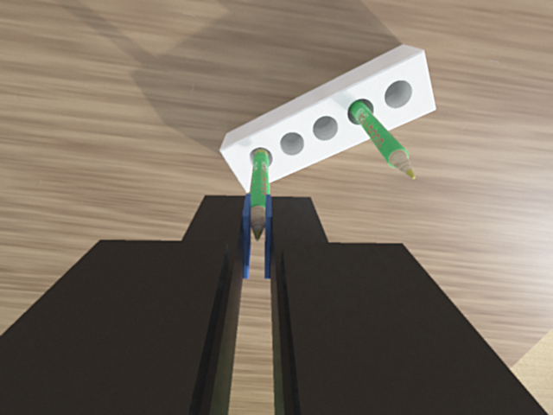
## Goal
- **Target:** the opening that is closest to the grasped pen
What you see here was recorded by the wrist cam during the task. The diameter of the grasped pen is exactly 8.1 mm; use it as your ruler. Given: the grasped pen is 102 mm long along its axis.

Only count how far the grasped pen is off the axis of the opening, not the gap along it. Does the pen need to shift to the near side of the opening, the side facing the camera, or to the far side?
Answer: far
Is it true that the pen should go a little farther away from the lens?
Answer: Yes
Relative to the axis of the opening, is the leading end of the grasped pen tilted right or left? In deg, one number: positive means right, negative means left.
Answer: -1
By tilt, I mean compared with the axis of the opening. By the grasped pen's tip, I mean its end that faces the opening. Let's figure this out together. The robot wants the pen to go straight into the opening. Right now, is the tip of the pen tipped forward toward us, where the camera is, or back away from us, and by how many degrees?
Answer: Back away from us, 11 degrees.
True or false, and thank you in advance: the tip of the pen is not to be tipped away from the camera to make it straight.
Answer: True
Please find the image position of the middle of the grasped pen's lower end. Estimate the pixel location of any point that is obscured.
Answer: (260, 155)
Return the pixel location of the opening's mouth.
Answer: (260, 158)
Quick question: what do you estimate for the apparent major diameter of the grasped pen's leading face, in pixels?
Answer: 10
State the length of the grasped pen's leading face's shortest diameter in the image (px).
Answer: 10
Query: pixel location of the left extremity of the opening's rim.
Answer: (248, 157)
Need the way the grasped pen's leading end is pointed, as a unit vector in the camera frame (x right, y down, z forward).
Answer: [-0.04, -0.39, 0.92]
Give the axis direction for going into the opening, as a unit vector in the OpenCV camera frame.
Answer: [0.00, -0.55, 0.84]
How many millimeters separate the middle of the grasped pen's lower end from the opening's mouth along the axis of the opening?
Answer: 5 mm
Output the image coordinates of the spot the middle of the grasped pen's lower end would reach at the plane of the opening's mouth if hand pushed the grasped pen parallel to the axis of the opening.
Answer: (261, 152)
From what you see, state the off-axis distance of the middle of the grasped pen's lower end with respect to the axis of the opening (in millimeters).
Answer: 4
